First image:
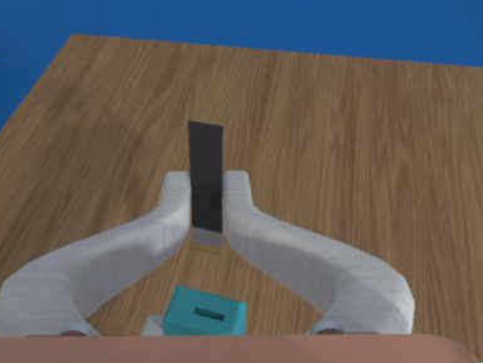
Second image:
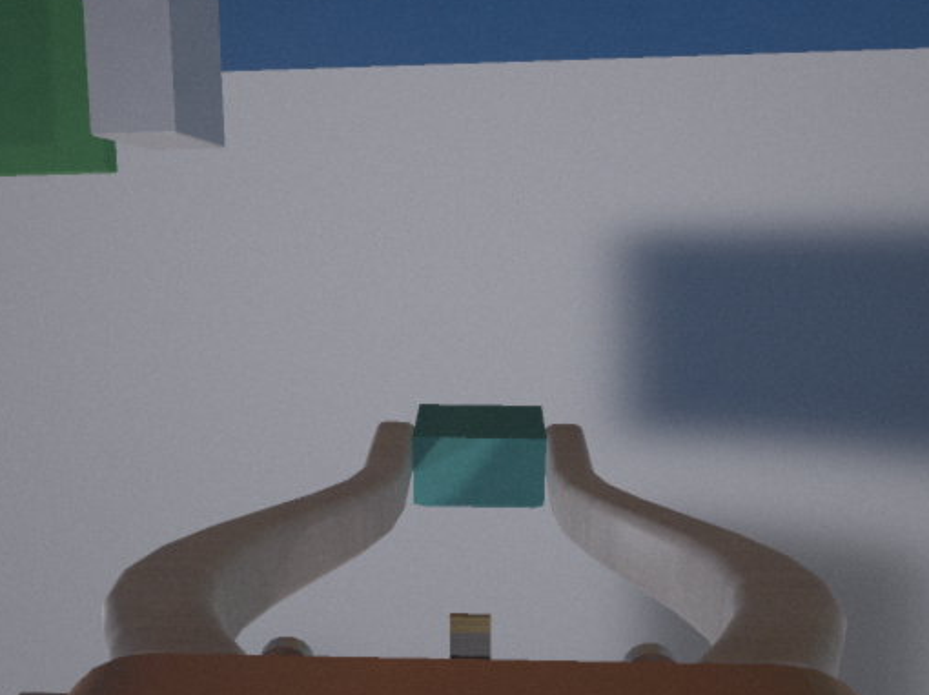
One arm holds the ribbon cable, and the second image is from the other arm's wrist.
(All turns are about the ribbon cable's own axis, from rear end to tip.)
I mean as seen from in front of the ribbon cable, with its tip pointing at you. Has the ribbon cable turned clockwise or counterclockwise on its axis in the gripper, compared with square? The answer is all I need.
Counterclockwise
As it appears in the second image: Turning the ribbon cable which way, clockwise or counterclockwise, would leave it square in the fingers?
Clockwise
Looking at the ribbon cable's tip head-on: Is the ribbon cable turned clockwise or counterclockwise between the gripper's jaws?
Counterclockwise
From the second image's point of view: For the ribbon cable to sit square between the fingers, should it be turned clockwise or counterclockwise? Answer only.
Clockwise
